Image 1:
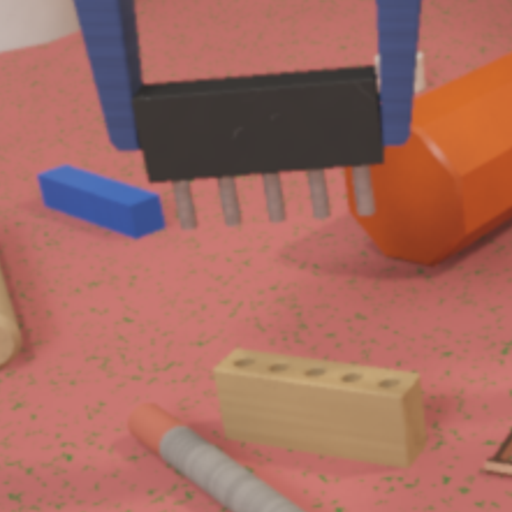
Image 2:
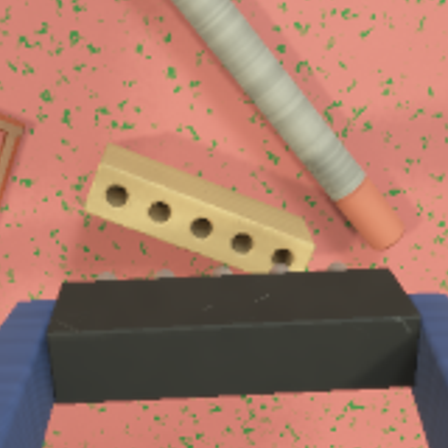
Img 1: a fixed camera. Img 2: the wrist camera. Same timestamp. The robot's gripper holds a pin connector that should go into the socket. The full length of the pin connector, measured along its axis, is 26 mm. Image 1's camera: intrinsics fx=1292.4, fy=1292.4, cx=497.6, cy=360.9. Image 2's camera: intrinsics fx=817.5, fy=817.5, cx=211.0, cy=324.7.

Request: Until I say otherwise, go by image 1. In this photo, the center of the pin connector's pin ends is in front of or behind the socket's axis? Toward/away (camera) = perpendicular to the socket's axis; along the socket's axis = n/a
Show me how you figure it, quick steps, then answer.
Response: Image 1: leading end at (278, 219), socket at (314, 370)
Image 2: leading end at (222, 277), socket at (201, 229)
Let g be the gap along the axis, d the offset away from image 1's camera, and s the offset to the right in image 1
s ≈ -2.7 mm
In image 1 it looks 27.9 mm out along the axis: 0.88 g + 0.47 d = 27.9
In image 2 it looks 6.8 mm out along the axis: 0.32 g + 0.94 d + 0.09 s = 6.8
Solving: g = 33.9 mm, d = -4.0 mm
Final answer: In front
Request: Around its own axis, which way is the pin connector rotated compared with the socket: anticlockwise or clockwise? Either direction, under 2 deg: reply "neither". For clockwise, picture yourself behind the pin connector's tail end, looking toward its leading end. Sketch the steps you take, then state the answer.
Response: Across its leading end, its midline runs from (181, 227) to (374, 211)
Matched to the socket, that would run from (195, 212) to (364, 227)
So it's rolled about 24° anticlockwise
Final answer: Anticlockwise
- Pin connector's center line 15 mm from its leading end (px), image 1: (265, 140)
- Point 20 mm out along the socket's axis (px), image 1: (301, 278)
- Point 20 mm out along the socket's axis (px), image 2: (205, 269)
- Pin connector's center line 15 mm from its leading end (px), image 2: (229, 322)
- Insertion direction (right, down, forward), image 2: [-0.04, -0.42, 0.90]
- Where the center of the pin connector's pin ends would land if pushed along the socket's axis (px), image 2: (212, 206)
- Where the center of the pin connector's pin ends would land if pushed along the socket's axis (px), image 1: (302, 381)
